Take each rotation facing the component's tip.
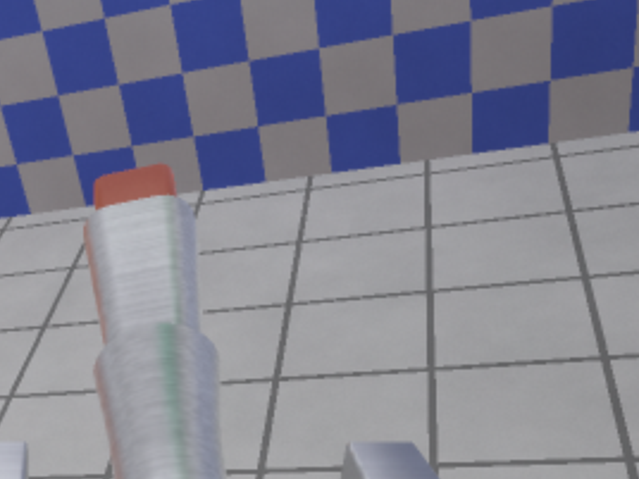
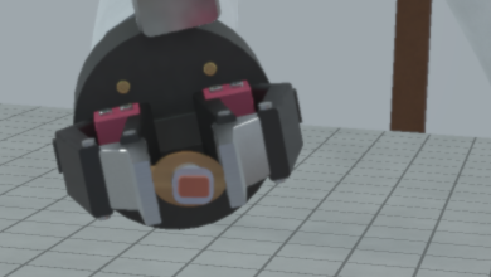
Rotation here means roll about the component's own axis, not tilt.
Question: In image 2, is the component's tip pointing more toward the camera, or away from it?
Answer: Toward

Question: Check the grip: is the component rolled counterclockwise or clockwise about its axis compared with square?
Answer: Clockwise

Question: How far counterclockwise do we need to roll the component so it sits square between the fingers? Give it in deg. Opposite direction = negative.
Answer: +12
